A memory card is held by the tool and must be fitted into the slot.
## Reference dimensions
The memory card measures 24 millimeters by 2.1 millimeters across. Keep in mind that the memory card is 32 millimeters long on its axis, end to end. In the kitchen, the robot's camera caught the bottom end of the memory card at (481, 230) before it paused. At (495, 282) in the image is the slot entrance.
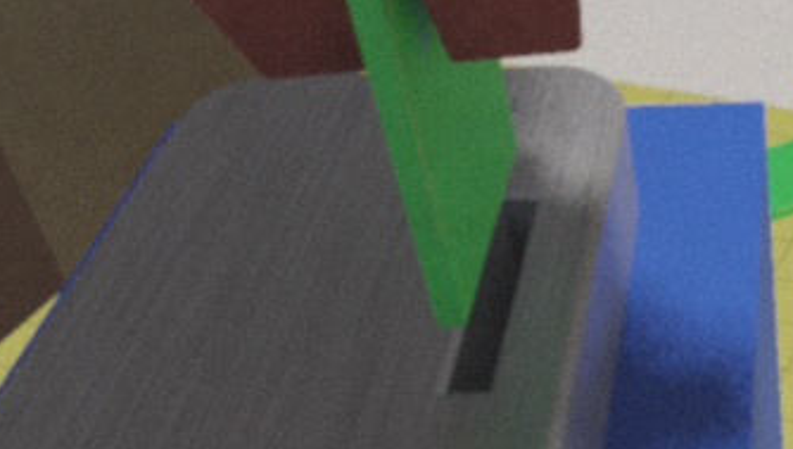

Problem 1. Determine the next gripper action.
It's lined up and straight, so guide it straight in.
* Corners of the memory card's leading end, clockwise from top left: (494, 148), (517, 147), (465, 328), (438, 328)
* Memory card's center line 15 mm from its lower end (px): (444, 73)
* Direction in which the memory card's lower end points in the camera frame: [0.08, 0.77, 0.63]
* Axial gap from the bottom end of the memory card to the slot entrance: 0.60 cm
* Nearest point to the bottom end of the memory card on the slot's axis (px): (482, 226)
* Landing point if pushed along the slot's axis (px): (494, 286)
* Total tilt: 0 deg
